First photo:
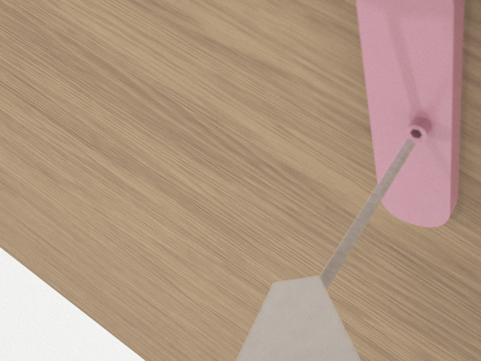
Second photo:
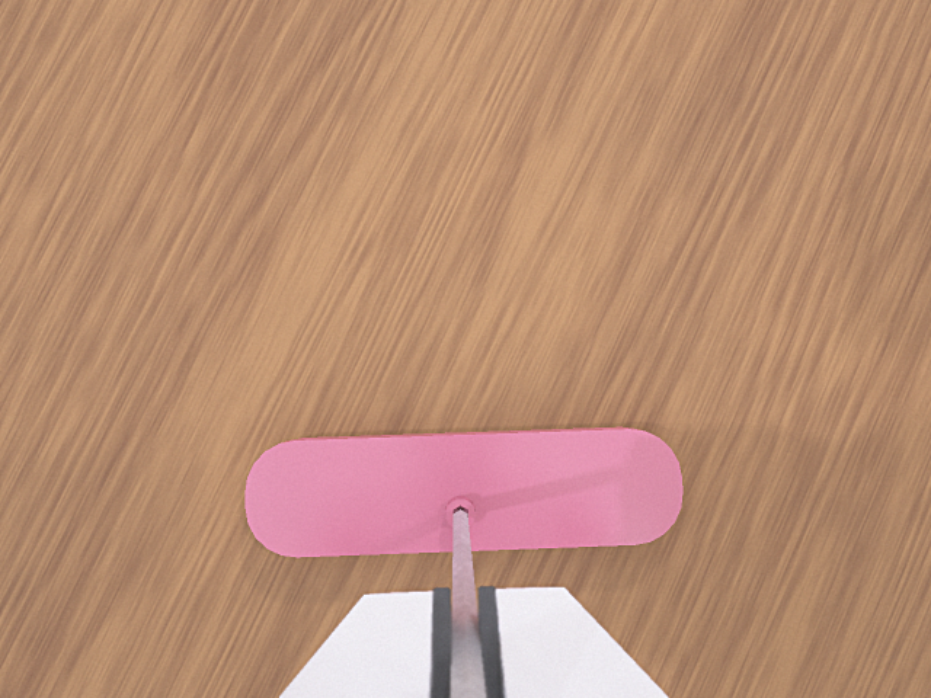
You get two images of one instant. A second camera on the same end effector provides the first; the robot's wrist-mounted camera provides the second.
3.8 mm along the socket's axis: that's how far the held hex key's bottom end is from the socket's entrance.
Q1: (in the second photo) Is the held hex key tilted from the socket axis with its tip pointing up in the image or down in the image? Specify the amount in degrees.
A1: 0 degrees

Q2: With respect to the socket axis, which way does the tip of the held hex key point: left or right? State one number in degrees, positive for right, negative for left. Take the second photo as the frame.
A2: 0

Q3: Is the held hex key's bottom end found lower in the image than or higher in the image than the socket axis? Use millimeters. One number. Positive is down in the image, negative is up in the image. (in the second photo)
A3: 0

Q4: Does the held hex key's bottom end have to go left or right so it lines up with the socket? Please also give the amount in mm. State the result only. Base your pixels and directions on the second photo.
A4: 0 mm
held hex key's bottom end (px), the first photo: [410, 142]
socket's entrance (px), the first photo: [416, 133]
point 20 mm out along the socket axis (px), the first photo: [385, 183]
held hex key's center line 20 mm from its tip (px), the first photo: [378, 193]
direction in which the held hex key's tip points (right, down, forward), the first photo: [0.56, -0.66, 0.50]
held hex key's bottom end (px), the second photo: [460, 517]
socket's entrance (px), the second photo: [460, 514]
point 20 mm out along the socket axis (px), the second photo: [461, 538]
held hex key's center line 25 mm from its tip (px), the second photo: [462, 551]
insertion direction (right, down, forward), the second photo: [-0.01, 0.06, 1.00]
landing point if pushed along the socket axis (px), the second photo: [460, 513]
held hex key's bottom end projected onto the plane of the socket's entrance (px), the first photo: [415, 133]

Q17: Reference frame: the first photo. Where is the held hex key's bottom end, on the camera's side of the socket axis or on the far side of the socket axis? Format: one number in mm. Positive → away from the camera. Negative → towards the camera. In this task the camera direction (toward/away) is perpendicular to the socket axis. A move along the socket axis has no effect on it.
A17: 0
